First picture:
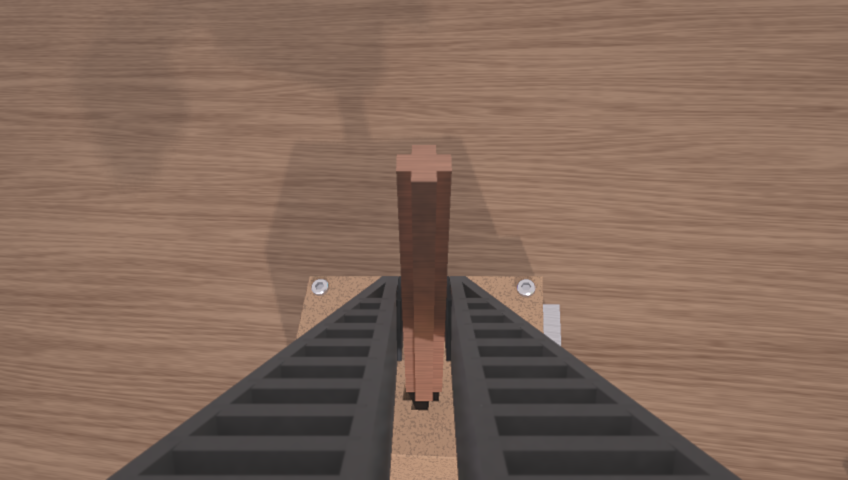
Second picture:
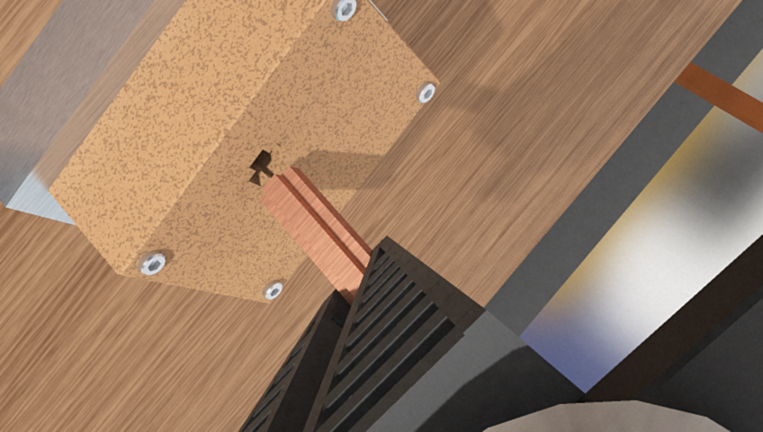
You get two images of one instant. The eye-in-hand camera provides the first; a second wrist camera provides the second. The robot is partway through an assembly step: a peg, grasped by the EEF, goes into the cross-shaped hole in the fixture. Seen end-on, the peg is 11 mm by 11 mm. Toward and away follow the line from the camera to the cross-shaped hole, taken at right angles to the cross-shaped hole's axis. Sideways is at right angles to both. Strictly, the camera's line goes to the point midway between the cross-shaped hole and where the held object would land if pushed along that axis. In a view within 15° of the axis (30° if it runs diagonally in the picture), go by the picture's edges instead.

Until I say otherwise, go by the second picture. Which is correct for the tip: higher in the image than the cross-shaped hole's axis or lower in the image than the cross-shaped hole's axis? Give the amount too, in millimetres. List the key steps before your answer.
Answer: Tip at [280, 183], cross-shaped hole at [268, 165]
Gap along the axis ≈ 5.7 mm
Pushed straight in, it lands at [265, 170]
Its miss has a component of 6.3 px toward the bottom of the picture
Scale that way ≈ 4.1 px/mm
Offset = 6.3 / 4.1 = 1.5 mm
Answer: 1.5 mm lower
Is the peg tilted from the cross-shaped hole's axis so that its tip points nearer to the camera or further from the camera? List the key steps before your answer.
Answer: If it were straight, the peg would be seen about 56° from end-on
It's seen about 65° from end-on
Its back end leans 65 - 56 = 9° further from the camera, so its tip points nearer to the camera
Answer: Nearer
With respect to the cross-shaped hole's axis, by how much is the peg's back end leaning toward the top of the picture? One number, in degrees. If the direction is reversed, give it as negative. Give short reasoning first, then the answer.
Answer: Tip at [280, 183]
20 mm back along its center line: [331, 243]
If it were straight, that would be at [333, 233]
The difference has a component of 8.9 px toward the bottom of the picture
At about 4.35 px/mm, that's 8.9 / 4.35 = 2.0 mm
Its back end leans asin(2.0 / 20) = 6° that way, so its tip points toward the top of the picture
Answer: -6
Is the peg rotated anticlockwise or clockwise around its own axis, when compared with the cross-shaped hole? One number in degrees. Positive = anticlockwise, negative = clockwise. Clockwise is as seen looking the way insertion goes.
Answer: 5
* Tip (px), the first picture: [423, 384]
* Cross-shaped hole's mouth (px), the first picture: [421, 392]
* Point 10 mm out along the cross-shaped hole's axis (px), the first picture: [416, 380]
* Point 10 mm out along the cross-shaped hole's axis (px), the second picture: [294, 188]
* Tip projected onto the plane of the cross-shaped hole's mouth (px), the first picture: [426, 391]
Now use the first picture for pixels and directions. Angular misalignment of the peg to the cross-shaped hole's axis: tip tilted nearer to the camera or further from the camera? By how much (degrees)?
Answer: 4 degrees nearer
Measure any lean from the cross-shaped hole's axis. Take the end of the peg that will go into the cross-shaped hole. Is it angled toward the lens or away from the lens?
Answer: Toward the lens
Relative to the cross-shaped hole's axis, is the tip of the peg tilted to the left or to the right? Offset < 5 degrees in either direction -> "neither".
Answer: Left
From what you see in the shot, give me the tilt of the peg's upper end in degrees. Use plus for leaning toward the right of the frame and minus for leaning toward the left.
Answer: 10°
